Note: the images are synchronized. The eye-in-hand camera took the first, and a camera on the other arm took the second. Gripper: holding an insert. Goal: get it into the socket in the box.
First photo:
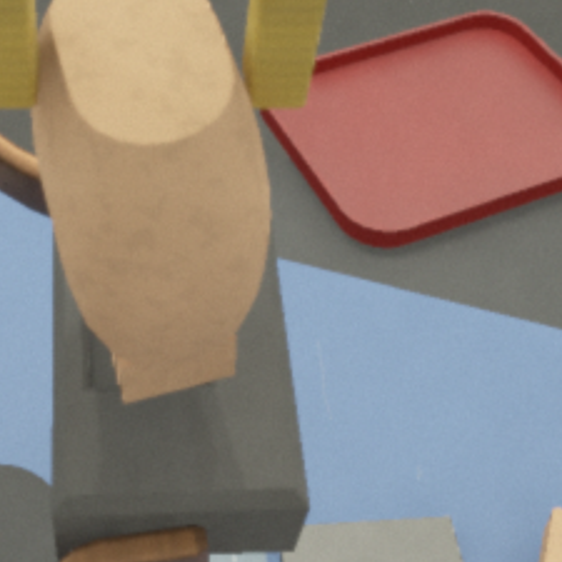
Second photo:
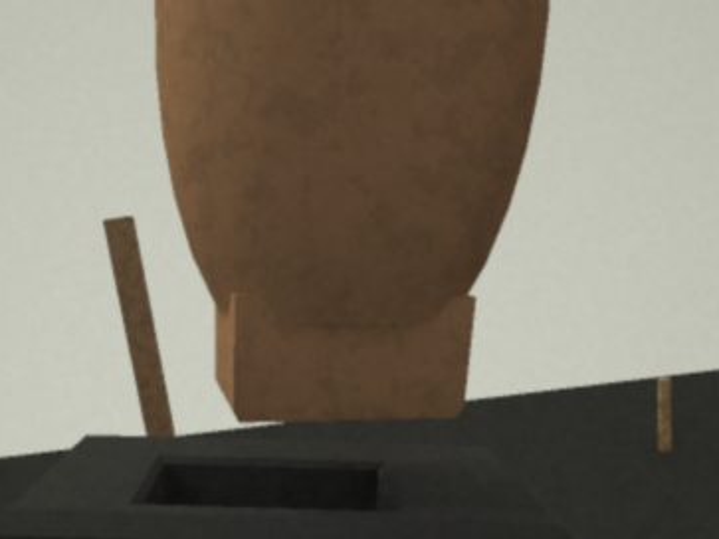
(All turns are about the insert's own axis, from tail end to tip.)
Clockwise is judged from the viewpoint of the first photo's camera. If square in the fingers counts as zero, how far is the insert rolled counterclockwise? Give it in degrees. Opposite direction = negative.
14

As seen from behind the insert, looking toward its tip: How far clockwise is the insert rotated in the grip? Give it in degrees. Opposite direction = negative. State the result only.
-14

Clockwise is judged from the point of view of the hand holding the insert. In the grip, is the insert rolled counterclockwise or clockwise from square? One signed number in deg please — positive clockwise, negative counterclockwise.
-14
